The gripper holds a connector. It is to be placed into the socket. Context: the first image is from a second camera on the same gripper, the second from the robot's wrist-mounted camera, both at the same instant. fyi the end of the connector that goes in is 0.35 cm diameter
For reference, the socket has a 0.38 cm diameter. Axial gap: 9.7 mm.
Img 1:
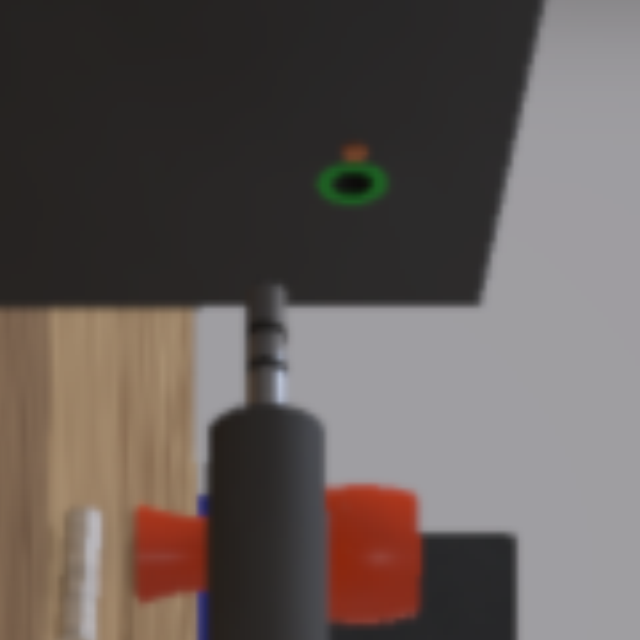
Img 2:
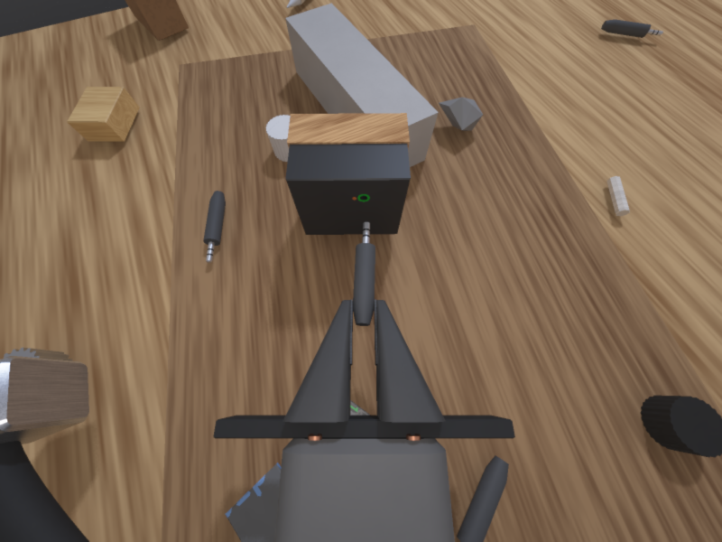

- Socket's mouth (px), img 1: (352, 183)
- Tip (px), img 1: (265, 289)
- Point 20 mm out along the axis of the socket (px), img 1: (357, 388)
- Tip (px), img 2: (366, 223)
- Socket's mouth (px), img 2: (363, 197)
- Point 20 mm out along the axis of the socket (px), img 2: (364, 233)
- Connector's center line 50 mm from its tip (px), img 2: (362, 320)
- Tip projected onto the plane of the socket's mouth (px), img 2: (366, 206)
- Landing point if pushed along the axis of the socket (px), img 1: (265, 193)
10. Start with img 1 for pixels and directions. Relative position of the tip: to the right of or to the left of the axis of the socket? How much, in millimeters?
Left, 7.6 mm
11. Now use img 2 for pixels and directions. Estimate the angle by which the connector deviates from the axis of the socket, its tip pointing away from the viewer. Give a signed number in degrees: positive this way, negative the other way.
0
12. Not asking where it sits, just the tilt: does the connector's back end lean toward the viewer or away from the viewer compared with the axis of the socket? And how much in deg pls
0°
